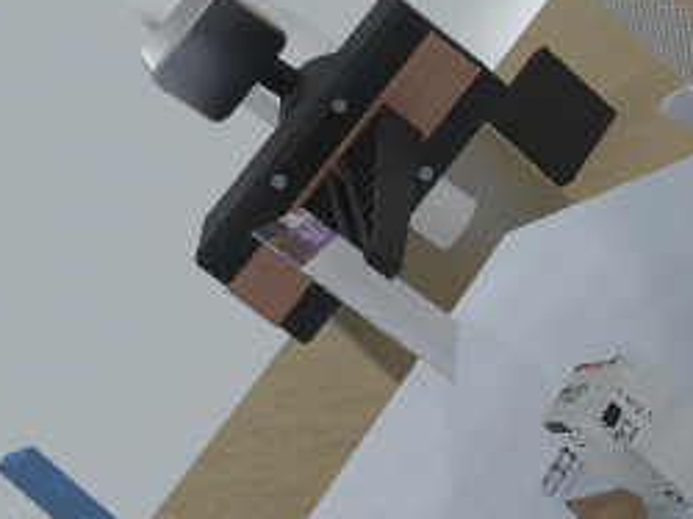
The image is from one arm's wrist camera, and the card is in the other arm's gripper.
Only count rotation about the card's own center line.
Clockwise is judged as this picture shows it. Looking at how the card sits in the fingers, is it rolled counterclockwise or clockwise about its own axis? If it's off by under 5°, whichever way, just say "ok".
ok

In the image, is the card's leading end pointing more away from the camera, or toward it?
toward
